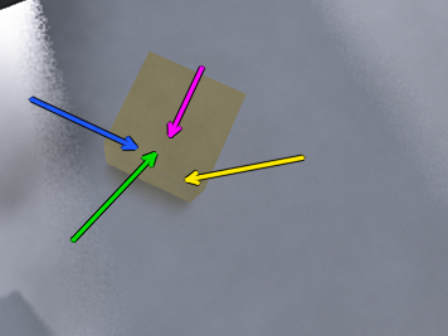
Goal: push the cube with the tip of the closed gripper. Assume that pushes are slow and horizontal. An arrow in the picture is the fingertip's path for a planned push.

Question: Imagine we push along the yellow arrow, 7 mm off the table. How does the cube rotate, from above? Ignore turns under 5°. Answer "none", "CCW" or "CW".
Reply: CW
